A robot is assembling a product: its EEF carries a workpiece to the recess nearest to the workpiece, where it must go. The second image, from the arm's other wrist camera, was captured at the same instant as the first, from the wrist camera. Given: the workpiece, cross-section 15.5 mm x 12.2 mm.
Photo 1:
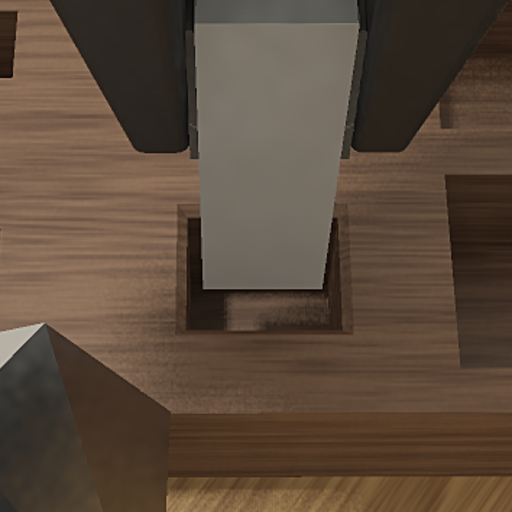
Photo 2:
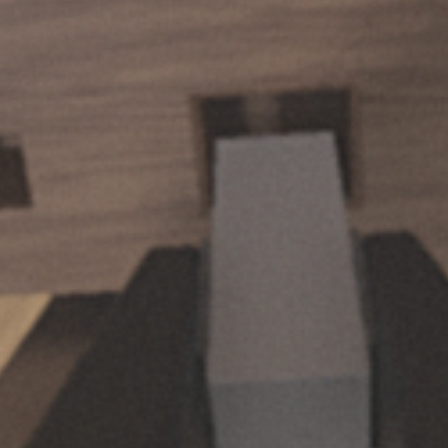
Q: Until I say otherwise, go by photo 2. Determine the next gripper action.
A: It's lined up and straight, so slide it straight in.
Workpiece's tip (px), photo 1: x=262, y=249
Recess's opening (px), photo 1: x=263, y=267
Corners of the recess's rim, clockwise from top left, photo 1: x=187, y=212, x=338, y=212, x=343, y=325, x=185, y=326
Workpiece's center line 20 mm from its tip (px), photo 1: x=266, y=159
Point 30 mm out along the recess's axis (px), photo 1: x=270, y=133
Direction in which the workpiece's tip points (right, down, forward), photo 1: [-0.01, 0.39, 0.92]
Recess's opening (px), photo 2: x=278, y=154
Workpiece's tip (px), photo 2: x=277, y=175
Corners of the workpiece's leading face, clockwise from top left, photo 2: x=217, y=139, x=332, y=132, x=335, y=209, x=224, y=217
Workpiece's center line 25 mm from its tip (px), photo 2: x=283, y=280
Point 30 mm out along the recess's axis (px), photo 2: x=286, y=275
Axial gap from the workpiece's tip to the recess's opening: 0.0055 m
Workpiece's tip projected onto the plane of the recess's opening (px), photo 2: x=276, y=156
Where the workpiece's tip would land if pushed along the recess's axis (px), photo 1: x=260, y=270
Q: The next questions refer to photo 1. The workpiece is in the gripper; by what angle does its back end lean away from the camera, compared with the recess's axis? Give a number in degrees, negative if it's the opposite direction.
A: 0
